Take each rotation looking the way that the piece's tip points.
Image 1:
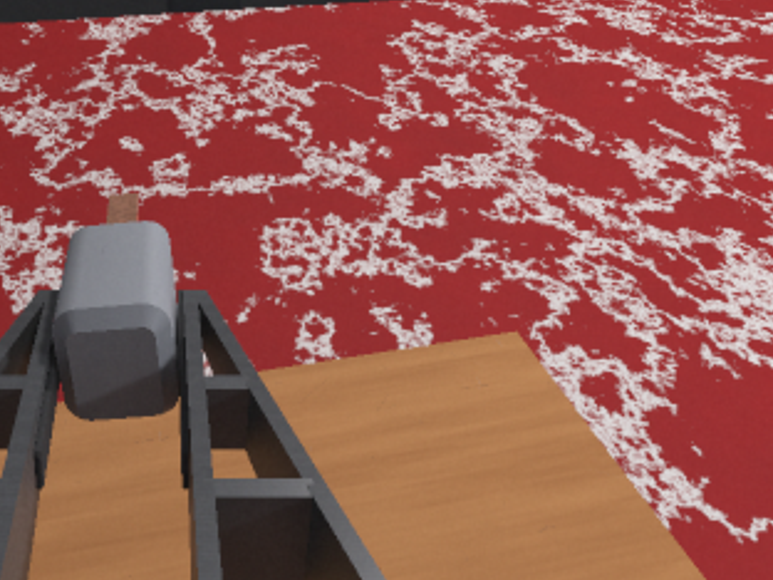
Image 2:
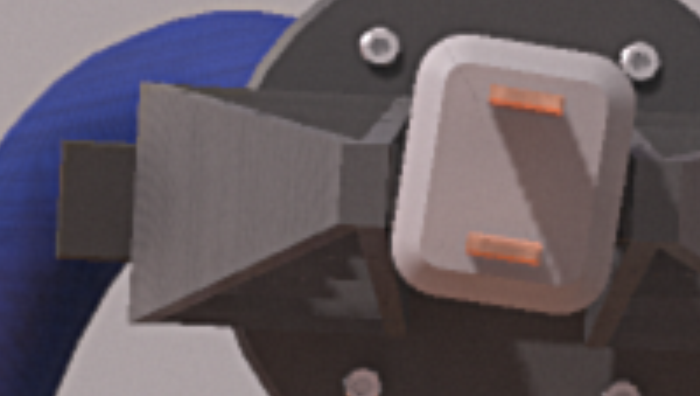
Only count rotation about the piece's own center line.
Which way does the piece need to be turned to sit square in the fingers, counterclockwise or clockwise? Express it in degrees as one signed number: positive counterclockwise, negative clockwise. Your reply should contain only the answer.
-5.8

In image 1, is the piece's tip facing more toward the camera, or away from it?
away
